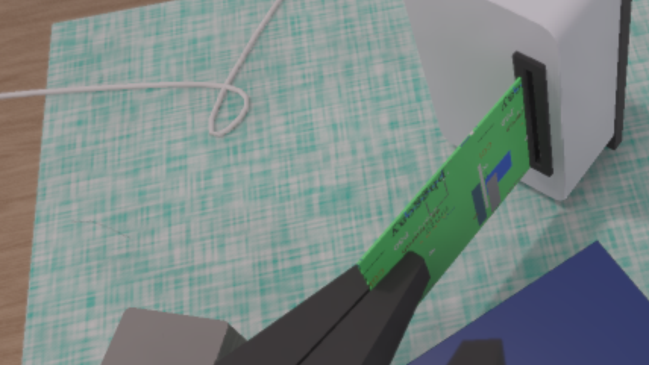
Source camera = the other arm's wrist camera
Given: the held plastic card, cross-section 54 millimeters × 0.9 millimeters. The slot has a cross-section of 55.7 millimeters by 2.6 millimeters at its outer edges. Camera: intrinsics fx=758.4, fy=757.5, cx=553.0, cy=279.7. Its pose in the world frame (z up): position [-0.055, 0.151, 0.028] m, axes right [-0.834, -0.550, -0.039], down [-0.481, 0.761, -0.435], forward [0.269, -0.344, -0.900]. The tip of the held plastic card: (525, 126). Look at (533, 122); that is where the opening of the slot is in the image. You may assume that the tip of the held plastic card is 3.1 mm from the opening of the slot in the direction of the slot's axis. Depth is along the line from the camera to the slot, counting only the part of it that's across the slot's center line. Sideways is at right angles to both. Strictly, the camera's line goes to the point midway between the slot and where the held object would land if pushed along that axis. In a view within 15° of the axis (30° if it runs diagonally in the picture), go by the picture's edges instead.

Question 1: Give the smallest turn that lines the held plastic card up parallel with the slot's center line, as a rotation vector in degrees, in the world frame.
[-1, 0, 1]
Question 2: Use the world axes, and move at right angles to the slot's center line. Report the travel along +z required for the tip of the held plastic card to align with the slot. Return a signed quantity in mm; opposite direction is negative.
0
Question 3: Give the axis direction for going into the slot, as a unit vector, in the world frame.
[0.00, -1.00, 0.00]
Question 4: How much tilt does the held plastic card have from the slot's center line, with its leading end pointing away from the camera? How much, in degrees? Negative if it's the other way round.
0
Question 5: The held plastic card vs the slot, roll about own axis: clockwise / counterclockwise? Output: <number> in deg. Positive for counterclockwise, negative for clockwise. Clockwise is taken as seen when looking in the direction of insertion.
0
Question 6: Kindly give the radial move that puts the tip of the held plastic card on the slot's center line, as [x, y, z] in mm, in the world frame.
[-1.4, 0.0, 0.0]
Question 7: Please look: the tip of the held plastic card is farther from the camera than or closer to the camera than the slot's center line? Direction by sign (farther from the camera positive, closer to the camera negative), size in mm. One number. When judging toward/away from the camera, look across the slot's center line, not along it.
1
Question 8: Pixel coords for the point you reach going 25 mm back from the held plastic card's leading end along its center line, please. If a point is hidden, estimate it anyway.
(485, 173)
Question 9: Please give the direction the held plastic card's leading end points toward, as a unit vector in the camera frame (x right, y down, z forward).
[0.56, -0.75, 0.35]
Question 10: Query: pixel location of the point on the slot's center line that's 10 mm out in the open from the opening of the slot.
(517, 140)
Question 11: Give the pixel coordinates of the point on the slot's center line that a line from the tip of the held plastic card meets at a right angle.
(528, 127)
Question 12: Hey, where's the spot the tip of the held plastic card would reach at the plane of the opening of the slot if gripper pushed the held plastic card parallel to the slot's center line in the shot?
(529, 120)
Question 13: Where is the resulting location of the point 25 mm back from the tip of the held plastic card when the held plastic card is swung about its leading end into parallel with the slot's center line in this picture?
(486, 173)
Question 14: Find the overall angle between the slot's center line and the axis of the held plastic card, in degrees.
1
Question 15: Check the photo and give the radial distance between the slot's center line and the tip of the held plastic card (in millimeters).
1
